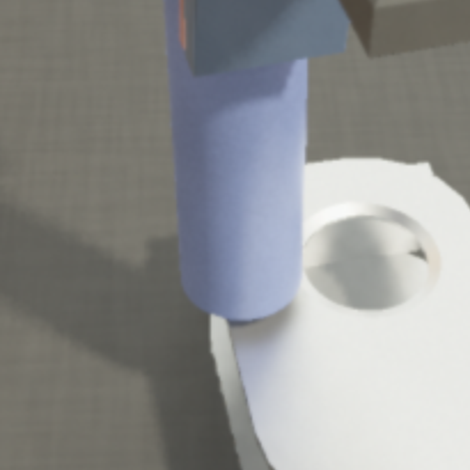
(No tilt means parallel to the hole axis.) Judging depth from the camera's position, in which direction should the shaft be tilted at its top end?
Toward the camera's position

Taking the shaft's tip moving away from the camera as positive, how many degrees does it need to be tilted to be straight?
2°

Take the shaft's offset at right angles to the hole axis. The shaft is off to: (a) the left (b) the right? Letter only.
a

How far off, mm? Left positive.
20.1 mm

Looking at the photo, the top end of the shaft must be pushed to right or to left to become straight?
right

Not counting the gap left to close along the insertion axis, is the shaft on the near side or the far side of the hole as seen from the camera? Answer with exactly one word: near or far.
near

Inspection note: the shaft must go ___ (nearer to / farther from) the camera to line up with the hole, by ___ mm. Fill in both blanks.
Farther from, 8.3 mm
